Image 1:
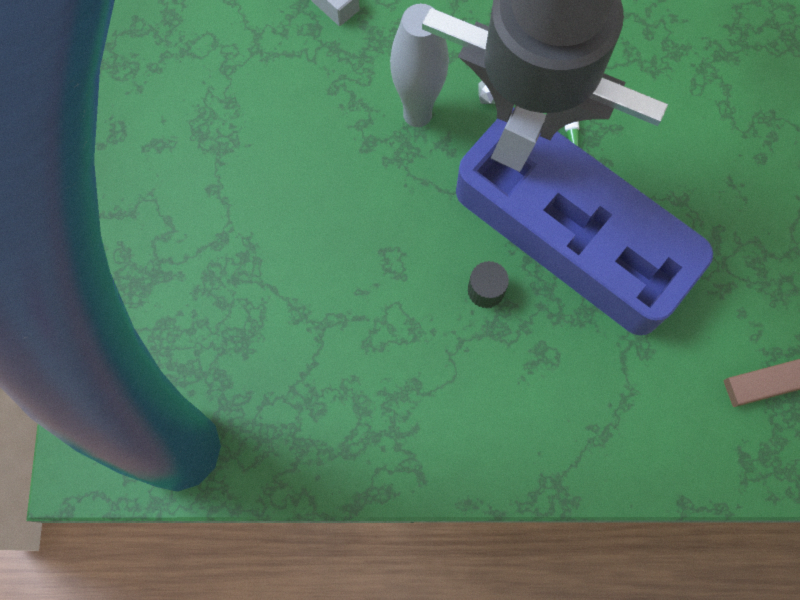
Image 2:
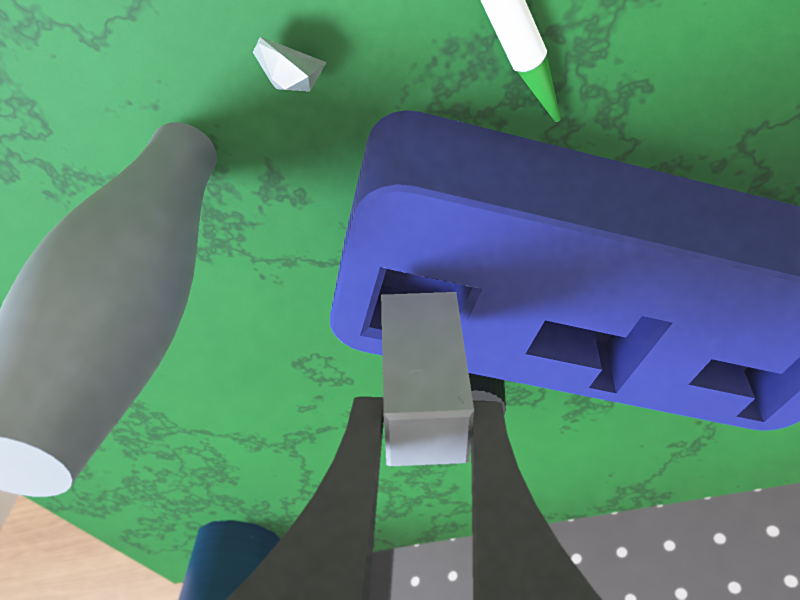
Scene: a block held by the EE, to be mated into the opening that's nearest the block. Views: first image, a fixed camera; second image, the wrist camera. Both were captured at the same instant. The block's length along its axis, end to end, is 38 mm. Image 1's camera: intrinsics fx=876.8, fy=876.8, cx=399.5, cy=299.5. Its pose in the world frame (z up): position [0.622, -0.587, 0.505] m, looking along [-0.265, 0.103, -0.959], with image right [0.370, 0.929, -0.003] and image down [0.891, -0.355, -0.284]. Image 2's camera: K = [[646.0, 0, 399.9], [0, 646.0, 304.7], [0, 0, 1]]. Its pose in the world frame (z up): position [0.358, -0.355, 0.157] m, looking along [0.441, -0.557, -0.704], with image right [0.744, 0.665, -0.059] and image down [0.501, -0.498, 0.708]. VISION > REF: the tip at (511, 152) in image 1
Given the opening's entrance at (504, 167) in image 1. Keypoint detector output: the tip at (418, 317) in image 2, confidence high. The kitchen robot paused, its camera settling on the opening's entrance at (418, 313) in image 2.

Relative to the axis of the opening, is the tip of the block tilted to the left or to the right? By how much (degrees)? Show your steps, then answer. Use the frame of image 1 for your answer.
Tip at (511, 152)
30 mm back along its center line: (523, 128)
If it were straight, that would be at (517, 128)
The difference has a component of 5.6 px to the right
At about 1.84 px/mm, that's 5.6 / 1.84 = 3.0 mm
Its tail end leans asin(3.0 / 30) = 6° that way, so its tip points to the left
Answer: left, 6 degrees
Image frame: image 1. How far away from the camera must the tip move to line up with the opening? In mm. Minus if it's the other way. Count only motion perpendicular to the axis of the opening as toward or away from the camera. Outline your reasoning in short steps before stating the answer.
Image 1: tip at (511, 152), opening at (504, 167)
Image 2: tip at (418, 317), opening at (418, 313)
Let g be the gap along the axis, d the offset away from image 1's camera, and s the offset to the right in image 1
s ≈ 1.4 mm
In image 1 it looks 8.9 mm out along the axis: 0.44 g + 0.9 d = 8.9
In image 2 it looks 1.1 mm out along the axis: 0.72 g - 0.68 d - 0.15 s = 1.1
Solving: g = 7.6 mm, d = 6.2 mm
Answer: -6.2
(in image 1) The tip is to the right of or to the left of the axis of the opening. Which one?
right
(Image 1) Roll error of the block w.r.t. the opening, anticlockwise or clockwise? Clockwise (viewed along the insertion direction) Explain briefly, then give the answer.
Across its tip, its midline runs from (498, 146) to (523, 158)
Matched to the opening, that would run from (500, 144) to (522, 161)
So it's rolled about 15° anticlockwise
Answer: anticlockwise
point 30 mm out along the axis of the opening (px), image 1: (510, 144)
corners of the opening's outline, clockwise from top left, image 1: (501, 141), (532, 165), (508, 193), (476, 169)
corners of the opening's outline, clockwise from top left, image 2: (386, 273), (472, 292), (447, 348), (368, 332)
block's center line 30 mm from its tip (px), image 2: (426, 411)
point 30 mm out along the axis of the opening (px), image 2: (413, 403)
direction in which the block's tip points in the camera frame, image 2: [-0.04, -0.67, 0.74]
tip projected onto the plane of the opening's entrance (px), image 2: (419, 296)
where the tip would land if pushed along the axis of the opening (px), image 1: (509, 158)
